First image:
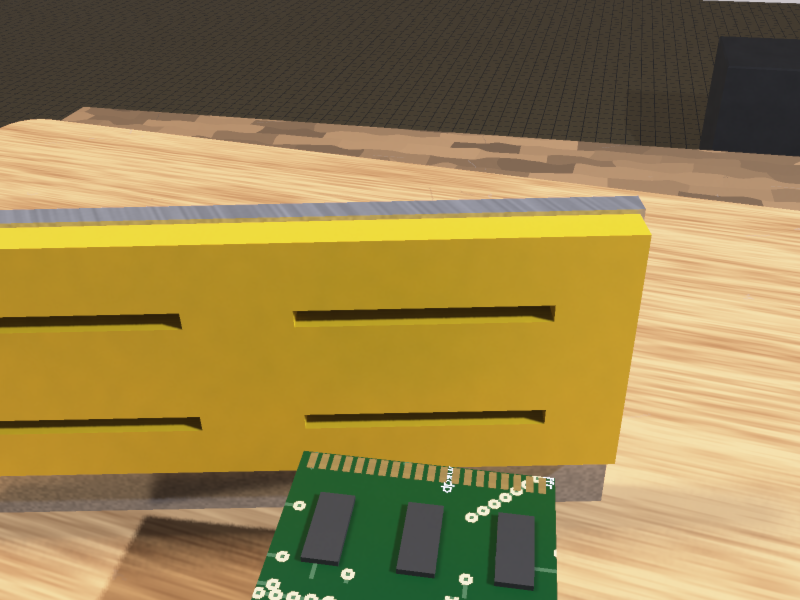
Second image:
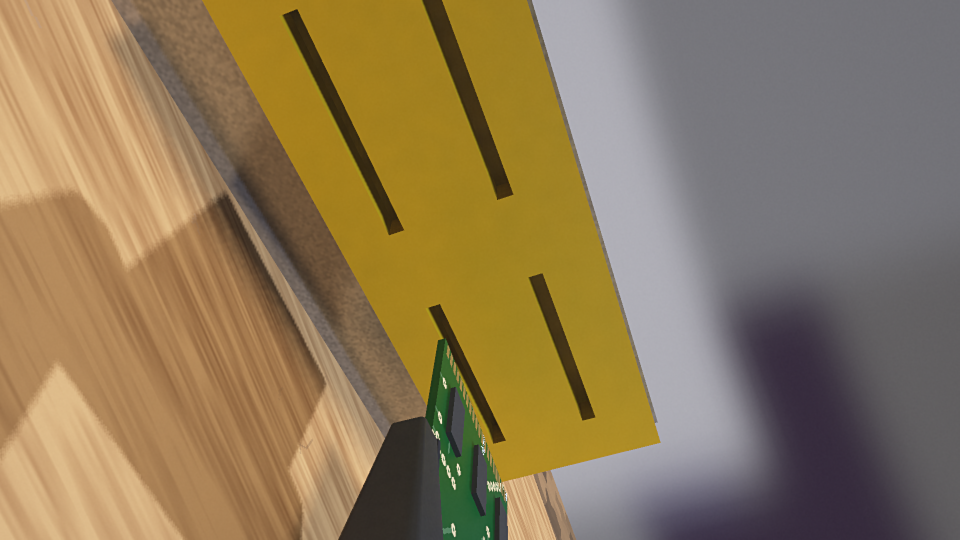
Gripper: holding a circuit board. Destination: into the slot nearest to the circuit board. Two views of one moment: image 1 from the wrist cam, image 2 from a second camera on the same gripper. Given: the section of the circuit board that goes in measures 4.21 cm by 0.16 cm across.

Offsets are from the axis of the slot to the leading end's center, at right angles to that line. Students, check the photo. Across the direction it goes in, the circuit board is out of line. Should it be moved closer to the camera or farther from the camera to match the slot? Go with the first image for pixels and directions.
Farther
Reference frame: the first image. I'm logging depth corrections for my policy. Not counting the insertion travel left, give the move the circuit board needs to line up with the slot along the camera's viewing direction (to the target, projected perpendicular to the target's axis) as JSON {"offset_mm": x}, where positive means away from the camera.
{"offset_mm": 1.4}
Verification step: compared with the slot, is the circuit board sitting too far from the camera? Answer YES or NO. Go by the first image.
NO
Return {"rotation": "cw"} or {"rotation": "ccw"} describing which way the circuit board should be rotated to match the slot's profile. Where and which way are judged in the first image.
{"rotation": "ccw"}
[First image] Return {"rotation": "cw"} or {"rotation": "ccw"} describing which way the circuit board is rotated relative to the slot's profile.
{"rotation": "cw"}
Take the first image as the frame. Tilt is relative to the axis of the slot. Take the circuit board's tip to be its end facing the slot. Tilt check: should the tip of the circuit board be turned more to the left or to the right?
left
